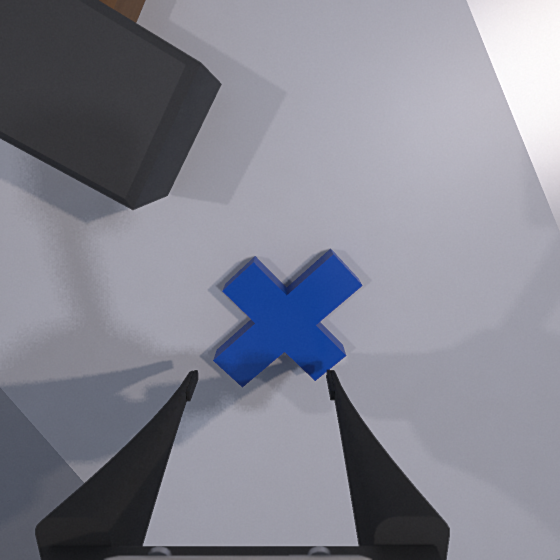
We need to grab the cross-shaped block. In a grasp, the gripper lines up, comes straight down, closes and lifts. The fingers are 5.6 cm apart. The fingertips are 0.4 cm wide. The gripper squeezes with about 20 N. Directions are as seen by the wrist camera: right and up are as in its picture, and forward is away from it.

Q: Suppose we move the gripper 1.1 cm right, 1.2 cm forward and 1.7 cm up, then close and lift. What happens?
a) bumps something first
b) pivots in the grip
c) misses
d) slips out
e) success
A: e

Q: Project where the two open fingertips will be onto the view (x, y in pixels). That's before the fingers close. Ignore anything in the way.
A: (226, 333) and (346, 332)

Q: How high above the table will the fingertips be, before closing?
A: 0.5 cm

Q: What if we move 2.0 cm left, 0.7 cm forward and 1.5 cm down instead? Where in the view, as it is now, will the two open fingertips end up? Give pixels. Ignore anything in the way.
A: (156, 404) and (279, 403)
